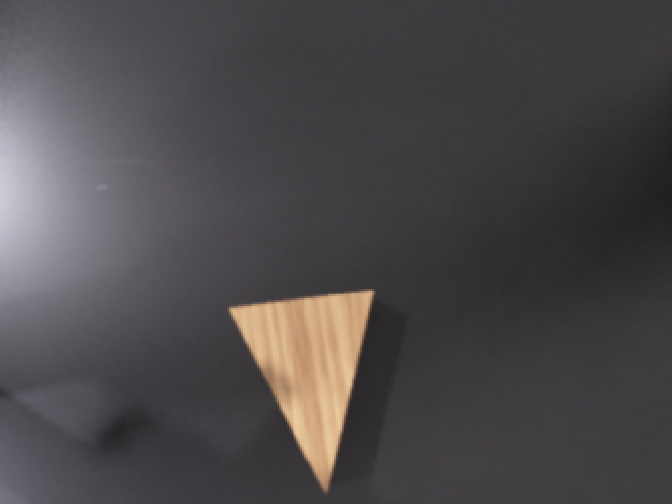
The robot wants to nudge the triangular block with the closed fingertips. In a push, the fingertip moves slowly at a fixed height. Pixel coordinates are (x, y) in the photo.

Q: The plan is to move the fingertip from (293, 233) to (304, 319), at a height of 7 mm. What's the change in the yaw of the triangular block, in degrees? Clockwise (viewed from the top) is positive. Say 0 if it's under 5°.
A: 0
